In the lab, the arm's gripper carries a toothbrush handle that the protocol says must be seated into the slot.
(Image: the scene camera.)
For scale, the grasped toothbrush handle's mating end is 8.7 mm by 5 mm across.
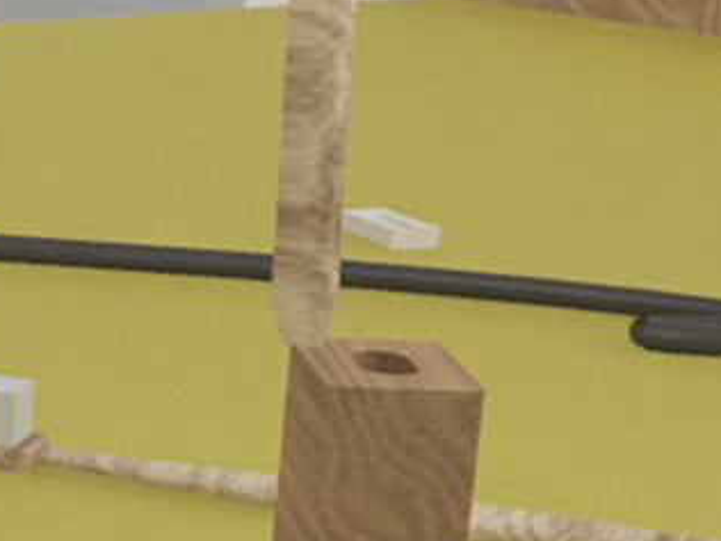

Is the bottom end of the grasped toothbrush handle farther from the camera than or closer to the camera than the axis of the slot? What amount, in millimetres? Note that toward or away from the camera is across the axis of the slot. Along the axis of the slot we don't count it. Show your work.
Lower end at (301, 344), slot at (385, 362)
Gap along the axis ≈ 2.2 mm
Pushed straight in, it lands at (299, 364)
Its miss has a component of 9.5 px closer to the camera
Scale that way ≈ 2.29 px/mm
Offset = 9.5 / 2.29 = 4.1 mm
Answer: 4.1 mm closer
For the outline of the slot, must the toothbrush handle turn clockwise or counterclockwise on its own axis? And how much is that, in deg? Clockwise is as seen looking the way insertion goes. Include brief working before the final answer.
Across its lower end, its midline runs from (289, 344) to (313, 344)
Matched to the slot, that would run from (287, 344) to (315, 345)
So it's rolled about 21° counterclockwise
Answer: 21° clockwise
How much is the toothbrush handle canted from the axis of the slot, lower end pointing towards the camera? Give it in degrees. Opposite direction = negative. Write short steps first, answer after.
If it were straight, the toothbrush handle would be seen about 76° from end-on
It's seen about 84° from end-on
Its rear end leans 84 - 76 = 8° farther from the camera, so its lower end points closer to the camera
Answer: +8
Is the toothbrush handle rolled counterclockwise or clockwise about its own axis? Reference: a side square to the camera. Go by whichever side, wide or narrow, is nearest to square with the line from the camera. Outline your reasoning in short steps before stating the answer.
Across its lower end, its midline runs from (289, 344) to (313, 344)
Square to the camera, that would run from (287, 343) to (315, 345)
So it's rolled about 33° counterclockwise
Answer: counterclockwise
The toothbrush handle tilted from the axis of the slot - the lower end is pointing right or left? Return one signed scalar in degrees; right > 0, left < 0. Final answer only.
+2
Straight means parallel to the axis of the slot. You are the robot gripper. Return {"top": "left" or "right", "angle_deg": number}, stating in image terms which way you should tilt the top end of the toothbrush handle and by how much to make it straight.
{"top": "right", "angle_deg": 2}
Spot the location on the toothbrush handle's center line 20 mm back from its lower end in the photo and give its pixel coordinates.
(312, 156)
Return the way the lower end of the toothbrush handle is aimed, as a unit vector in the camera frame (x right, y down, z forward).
[-0.05, 0.99, 0.15]
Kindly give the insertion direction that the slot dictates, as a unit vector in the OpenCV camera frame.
[-0.07, 0.95, 0.29]
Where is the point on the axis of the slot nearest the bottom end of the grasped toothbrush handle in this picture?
(387, 343)
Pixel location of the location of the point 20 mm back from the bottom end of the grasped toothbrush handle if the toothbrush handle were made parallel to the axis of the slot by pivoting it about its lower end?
(318, 159)
